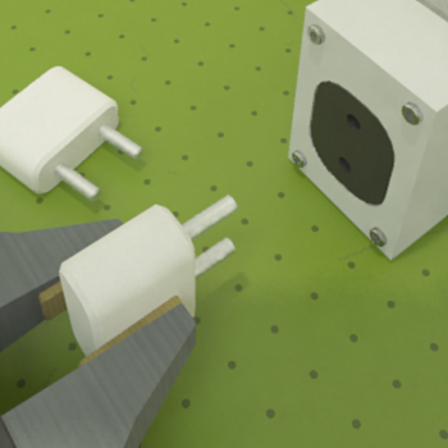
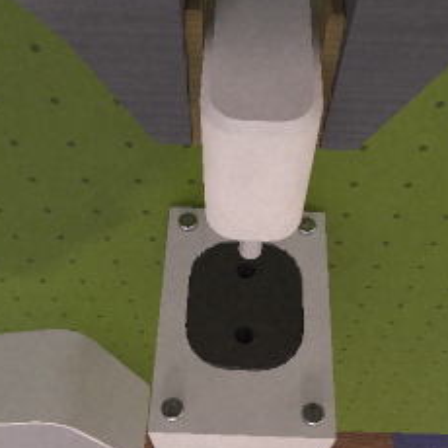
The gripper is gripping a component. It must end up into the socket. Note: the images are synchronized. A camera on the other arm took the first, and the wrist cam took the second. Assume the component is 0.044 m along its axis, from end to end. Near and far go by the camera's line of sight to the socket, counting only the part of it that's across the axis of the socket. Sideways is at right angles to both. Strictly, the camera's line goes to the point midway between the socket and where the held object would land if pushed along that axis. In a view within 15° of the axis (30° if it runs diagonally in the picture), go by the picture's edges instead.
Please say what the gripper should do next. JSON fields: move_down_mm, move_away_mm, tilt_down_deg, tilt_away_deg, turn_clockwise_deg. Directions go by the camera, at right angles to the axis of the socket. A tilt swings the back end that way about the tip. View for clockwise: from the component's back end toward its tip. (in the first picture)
{"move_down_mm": -0.2, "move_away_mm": 0.1, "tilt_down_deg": 0, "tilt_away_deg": 0, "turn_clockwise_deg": 0}
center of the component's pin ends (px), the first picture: [232, 223]
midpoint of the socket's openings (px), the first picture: [348, 144]
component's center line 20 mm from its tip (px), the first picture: [166, 268]
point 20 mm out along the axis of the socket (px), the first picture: [294, 180]
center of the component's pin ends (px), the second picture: [250, 211]
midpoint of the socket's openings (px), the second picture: [245, 301]
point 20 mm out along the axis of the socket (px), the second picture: [248, 263]
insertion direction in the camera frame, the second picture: [-0.02, 0.48, 0.88]
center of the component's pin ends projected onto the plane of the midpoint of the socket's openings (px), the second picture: [244, 301]
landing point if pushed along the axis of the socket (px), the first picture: [349, 144]
